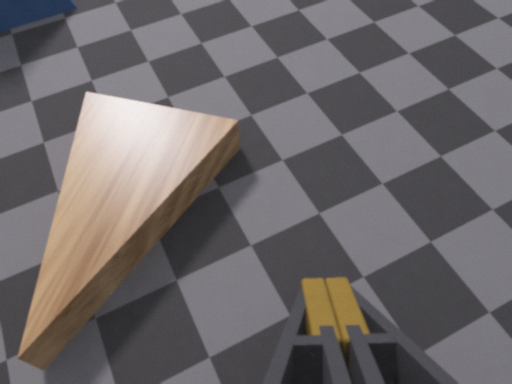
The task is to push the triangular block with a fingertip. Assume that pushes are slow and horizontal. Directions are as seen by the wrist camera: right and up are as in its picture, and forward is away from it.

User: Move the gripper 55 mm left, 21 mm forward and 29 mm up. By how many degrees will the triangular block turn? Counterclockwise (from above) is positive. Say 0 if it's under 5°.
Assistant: 0

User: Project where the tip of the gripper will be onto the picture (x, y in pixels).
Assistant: (142, 190)

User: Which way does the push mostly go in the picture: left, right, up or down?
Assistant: left

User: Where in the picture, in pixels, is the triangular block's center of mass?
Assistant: (129, 183)

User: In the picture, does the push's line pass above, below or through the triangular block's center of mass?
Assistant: Through it
